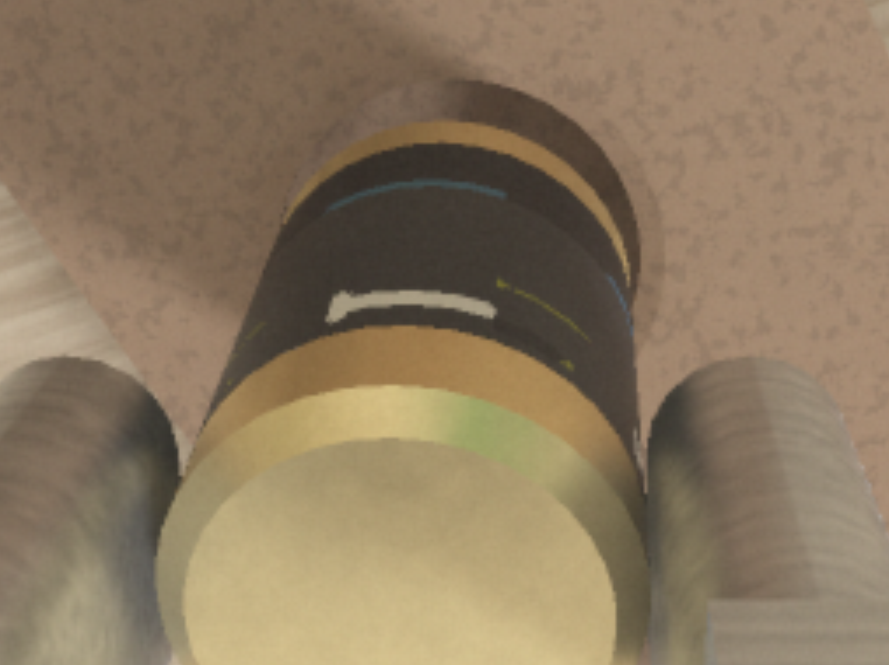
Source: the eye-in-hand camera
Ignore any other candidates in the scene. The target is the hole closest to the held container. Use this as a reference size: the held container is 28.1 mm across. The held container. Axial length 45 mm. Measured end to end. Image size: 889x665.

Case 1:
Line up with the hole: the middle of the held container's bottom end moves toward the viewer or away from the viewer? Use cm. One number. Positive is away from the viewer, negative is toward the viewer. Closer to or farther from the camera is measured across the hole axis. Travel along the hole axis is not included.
-0.1
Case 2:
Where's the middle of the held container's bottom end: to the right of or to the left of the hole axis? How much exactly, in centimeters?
0.0 cm
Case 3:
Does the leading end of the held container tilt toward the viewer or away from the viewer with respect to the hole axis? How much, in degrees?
6° toward
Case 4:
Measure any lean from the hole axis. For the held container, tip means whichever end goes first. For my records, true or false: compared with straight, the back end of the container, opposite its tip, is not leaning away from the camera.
False
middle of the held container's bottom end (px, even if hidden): (453, 282)
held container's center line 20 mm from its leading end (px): (434, 405)
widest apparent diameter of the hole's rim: 364 px
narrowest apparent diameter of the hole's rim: 344 px
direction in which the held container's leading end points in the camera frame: [0.00, -0.52, 0.86]
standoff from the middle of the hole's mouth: 0.3 cm
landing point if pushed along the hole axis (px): (455, 270)
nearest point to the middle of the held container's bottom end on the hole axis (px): (456, 276)
